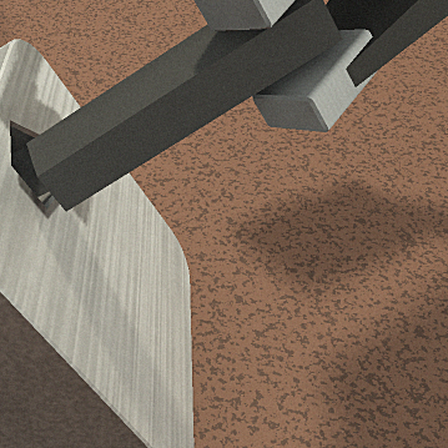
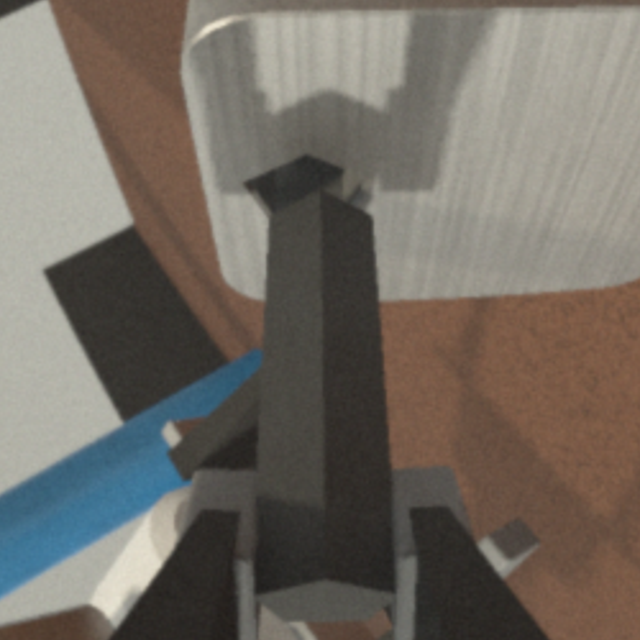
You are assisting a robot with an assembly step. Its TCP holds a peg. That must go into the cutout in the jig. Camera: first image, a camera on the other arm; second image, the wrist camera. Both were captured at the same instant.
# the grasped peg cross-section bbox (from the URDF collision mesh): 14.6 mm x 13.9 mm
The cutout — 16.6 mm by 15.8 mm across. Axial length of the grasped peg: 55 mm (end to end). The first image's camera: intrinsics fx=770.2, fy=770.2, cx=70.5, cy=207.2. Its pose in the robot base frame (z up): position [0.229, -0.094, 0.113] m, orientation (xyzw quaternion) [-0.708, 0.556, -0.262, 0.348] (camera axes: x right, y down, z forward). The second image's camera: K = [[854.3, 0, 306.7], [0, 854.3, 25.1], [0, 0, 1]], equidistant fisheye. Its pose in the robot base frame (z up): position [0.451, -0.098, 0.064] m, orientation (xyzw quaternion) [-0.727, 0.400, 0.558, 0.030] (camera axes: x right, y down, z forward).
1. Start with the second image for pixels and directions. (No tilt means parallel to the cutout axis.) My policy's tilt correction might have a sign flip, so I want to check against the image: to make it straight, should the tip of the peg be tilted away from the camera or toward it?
The tip should be tilted toward the camera.
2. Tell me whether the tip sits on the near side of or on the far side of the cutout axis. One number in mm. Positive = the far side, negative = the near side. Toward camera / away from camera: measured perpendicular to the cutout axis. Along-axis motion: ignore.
4.5
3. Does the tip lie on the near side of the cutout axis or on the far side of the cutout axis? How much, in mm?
Far side, 4.5 mm
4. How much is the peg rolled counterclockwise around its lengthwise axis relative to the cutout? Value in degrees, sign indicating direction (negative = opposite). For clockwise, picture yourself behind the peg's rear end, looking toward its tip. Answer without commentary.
0.0
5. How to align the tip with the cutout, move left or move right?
Left
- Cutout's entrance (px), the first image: [35, 163]
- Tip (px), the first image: [49, 177]
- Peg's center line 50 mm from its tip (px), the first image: [291, 23]
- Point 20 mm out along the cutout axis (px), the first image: [125, 117]
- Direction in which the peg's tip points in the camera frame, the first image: [-0.83, 0.51, 0.23]
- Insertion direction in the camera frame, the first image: [-0.82, 0.39, 0.42]
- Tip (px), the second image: [320, 227]
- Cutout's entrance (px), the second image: [308, 193]
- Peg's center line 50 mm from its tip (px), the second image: [325, 560]
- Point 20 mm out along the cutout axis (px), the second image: [309, 323]
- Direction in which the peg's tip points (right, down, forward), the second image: [0.00, -0.54, 0.84]
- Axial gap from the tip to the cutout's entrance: 2.8 mm
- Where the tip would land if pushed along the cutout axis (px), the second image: [320, 211]
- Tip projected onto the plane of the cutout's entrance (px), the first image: [37, 183]
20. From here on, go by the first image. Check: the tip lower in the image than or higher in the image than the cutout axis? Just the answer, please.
Lower
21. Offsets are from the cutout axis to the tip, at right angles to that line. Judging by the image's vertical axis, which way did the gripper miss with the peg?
Down
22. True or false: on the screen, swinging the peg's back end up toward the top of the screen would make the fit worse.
True
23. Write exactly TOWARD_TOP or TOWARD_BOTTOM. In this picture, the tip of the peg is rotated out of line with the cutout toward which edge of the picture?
TOWARD_BOTTOM
